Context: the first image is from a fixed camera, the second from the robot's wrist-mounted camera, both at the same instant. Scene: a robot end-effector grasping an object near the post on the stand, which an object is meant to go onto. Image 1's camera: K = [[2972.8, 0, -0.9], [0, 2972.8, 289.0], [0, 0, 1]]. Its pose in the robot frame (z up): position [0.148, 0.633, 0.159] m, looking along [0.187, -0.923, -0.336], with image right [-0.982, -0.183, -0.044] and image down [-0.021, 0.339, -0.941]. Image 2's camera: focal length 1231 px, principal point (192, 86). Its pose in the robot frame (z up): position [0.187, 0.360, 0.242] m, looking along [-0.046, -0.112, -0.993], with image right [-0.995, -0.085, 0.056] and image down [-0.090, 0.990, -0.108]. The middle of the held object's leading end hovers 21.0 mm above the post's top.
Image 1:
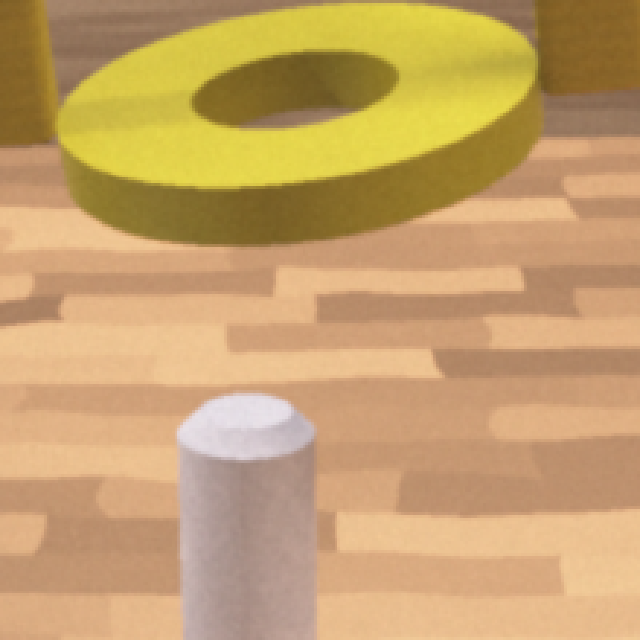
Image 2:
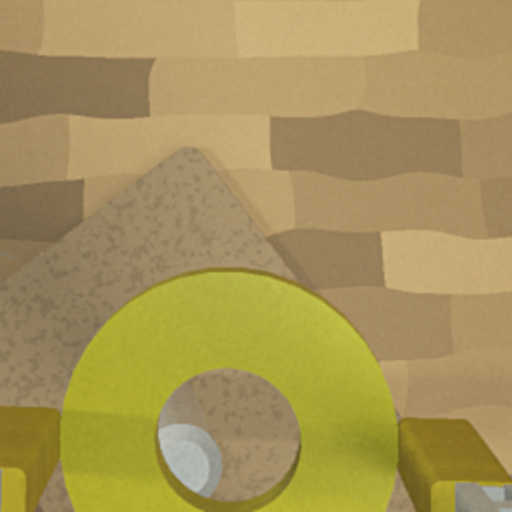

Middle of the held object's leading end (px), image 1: (302, 147)
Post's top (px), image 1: (246, 410)
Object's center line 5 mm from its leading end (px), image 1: (295, 94)
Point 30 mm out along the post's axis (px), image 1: (240, 76)
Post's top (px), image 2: (181, 468)
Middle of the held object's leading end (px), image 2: (229, 430)
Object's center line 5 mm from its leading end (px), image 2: (227, 440)
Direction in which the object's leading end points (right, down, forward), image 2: [0.06, 0.02, 1.00]
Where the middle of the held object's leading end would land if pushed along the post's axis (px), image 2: (216, 405)
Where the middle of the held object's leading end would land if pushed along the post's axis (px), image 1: (304, 373)
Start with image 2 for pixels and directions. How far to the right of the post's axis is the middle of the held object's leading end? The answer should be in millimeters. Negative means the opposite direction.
+5.0
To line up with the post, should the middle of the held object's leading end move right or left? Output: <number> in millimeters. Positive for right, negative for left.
-5.0
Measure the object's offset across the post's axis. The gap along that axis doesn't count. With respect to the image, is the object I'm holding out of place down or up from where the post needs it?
up
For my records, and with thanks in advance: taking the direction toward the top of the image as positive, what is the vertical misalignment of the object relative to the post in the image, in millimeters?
+8.8 mm
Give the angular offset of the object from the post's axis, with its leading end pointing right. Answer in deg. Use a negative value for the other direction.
+7
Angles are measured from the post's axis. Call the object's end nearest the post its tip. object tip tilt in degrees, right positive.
7
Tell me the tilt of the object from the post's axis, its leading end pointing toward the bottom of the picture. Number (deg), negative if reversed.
-5
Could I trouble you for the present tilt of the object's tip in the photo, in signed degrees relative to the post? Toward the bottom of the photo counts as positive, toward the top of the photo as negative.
-5°
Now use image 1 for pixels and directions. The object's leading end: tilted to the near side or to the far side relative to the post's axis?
Far side
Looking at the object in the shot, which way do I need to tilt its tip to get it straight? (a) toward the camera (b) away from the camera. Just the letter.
a
